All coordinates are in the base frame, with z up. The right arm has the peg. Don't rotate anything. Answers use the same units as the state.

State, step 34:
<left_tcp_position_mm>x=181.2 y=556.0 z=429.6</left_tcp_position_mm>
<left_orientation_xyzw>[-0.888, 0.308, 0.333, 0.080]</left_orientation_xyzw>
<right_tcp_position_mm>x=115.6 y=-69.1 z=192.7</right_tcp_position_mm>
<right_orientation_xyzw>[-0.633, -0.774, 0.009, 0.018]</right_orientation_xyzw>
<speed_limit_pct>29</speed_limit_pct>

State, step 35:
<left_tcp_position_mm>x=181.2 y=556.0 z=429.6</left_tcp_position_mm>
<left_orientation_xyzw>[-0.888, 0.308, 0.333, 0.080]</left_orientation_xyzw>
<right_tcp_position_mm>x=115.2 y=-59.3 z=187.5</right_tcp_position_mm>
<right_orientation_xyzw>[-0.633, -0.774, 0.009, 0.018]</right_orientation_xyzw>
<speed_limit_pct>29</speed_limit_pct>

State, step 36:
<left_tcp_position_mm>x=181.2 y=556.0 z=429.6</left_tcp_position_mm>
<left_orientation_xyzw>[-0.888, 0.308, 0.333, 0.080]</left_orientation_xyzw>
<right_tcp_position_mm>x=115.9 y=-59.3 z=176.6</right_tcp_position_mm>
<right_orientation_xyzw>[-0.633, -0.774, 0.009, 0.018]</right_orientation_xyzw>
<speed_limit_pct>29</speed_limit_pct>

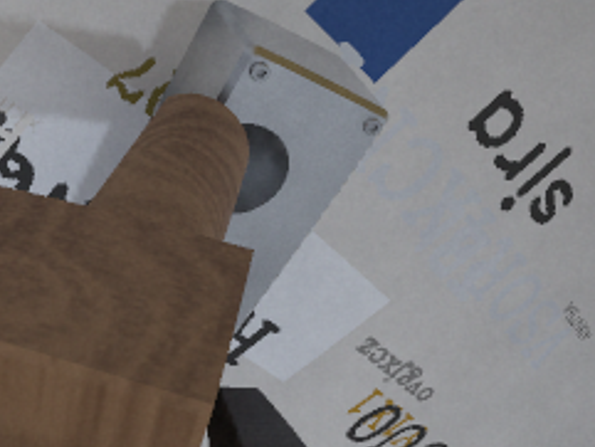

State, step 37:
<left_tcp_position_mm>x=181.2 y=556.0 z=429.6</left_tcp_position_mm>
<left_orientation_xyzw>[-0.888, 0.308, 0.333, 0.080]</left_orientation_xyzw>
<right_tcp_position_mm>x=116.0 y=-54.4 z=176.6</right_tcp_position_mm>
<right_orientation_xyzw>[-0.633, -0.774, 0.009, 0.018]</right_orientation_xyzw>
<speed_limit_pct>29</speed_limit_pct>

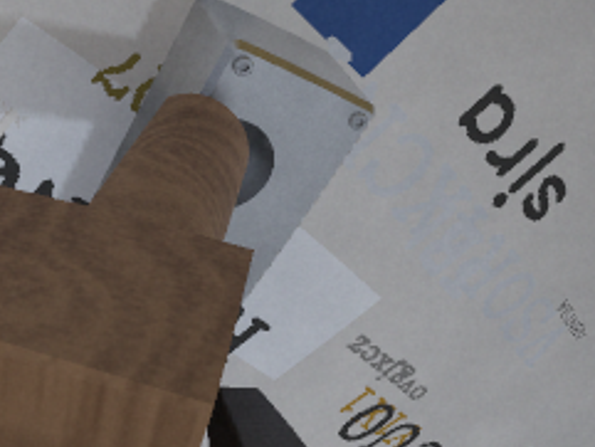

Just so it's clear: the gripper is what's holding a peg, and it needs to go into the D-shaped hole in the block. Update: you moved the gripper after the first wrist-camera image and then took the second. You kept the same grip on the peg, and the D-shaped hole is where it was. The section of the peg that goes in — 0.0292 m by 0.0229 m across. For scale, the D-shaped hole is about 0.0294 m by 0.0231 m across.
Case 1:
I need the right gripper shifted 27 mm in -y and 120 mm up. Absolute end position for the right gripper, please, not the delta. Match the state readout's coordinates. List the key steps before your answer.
Now at x=116.0 y=-54.4 z=176.6
Move by x=0.0 y=-27.0 z=120.0
x: 116.0 + 0.0 = 116.0
y: -54.4 - 27.0 = -81.4
z: 176.6 + 120.0 = 296.6
Final answer: x=116.0 y=-81.4 z=296.6
